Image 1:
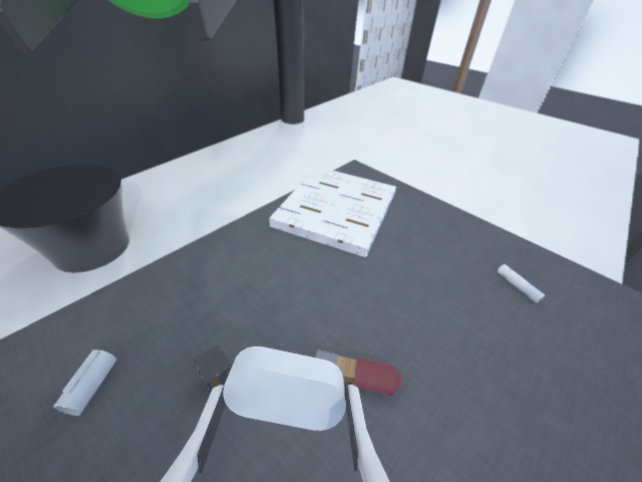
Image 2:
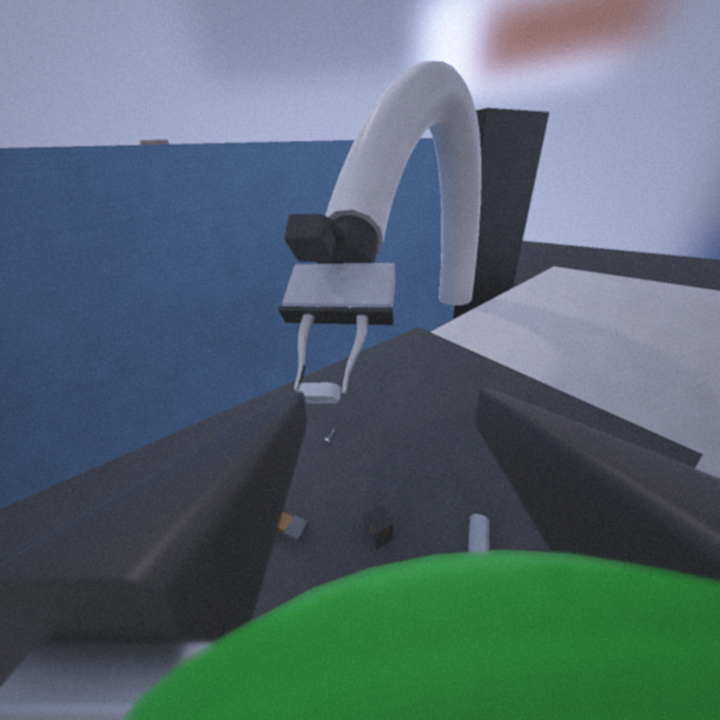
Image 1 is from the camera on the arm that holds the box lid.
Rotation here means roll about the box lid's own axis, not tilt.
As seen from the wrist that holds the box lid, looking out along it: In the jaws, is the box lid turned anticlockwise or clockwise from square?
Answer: Clockwise
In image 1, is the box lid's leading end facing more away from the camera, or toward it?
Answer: Away
